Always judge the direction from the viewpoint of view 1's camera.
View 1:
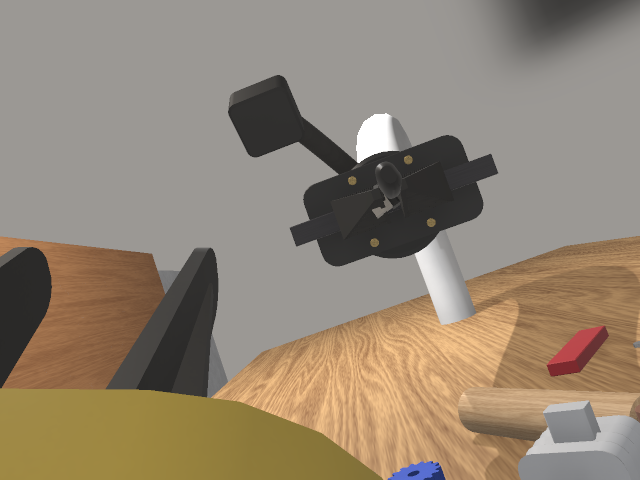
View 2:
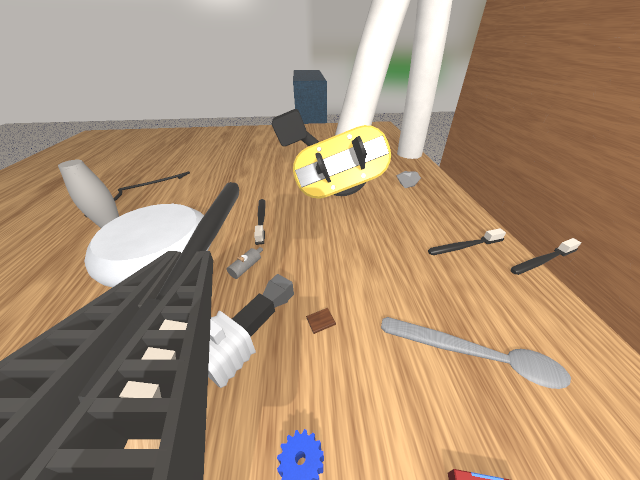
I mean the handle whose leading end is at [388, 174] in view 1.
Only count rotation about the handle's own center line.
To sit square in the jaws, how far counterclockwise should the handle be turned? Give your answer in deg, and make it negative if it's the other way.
-17.1
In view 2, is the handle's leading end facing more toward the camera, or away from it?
away
